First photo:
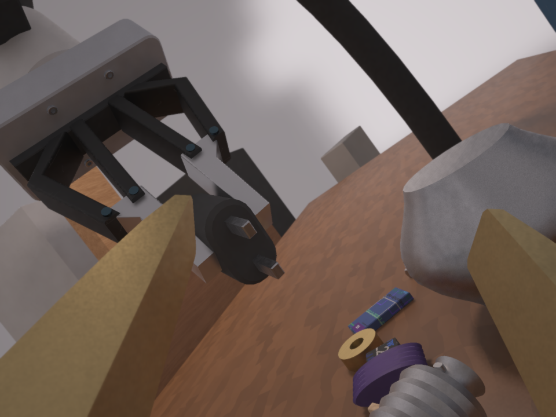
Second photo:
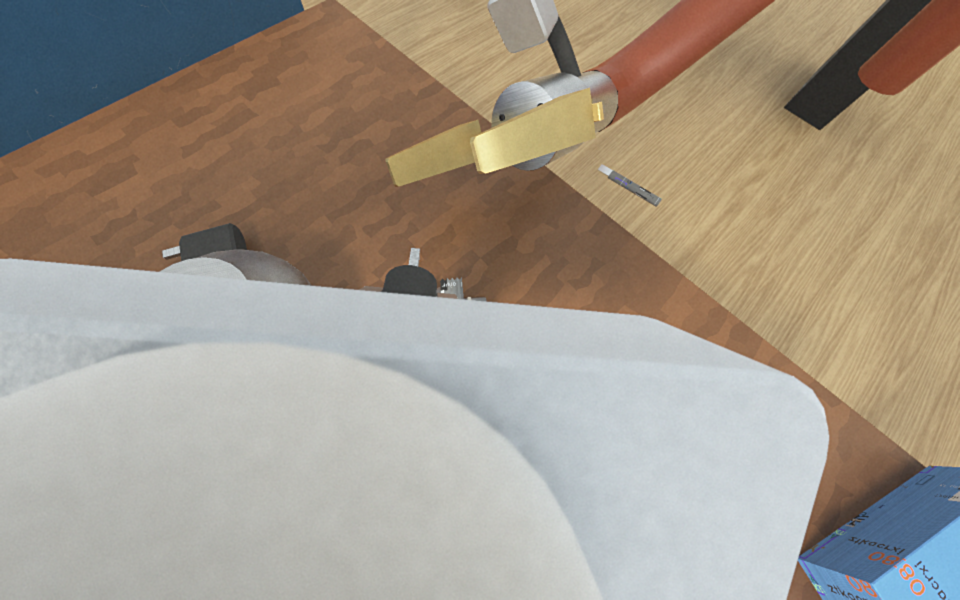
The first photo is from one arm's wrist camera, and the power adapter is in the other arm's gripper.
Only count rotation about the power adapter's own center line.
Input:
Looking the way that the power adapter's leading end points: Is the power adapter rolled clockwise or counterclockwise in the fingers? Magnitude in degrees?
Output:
0.0°
